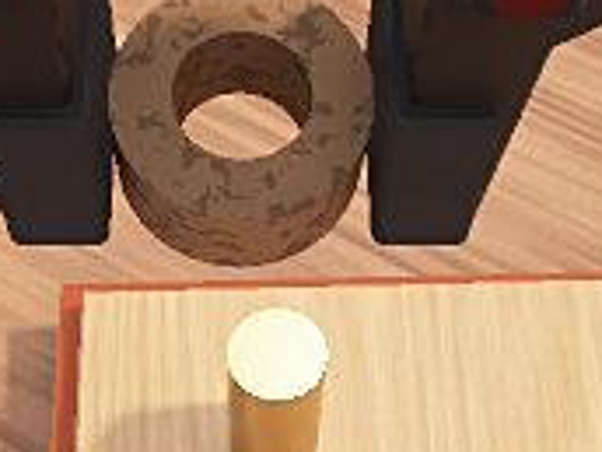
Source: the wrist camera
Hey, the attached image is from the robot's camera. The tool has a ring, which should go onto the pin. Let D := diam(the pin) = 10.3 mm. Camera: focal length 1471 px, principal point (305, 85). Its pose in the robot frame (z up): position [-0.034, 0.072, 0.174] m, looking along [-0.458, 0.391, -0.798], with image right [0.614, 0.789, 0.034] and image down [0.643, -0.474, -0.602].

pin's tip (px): (277, 353)
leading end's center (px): (239, 151)
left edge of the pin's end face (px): (227, 352)
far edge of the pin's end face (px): (277, 309)
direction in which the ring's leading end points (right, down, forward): [-0.06, 0.44, 0.90]
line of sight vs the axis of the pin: 26.7°
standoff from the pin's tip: 35.8 mm
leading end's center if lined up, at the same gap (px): (285, 157)
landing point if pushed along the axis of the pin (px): (240, 348)
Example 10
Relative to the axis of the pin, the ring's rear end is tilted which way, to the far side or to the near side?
near side
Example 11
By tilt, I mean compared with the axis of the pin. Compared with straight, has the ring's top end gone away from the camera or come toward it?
Toward
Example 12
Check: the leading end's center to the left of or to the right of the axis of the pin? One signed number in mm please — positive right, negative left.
-3.8
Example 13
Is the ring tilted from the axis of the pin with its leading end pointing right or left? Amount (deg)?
1.4° left
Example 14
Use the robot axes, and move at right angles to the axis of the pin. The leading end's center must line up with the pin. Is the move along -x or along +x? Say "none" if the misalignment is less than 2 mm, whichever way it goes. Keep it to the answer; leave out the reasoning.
+x
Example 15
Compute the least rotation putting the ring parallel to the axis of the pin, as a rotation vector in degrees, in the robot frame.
[-5, -9, 0]
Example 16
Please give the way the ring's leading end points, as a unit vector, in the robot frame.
[-0.16, 0.09, -0.98]
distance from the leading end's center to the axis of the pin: 3.9 mm
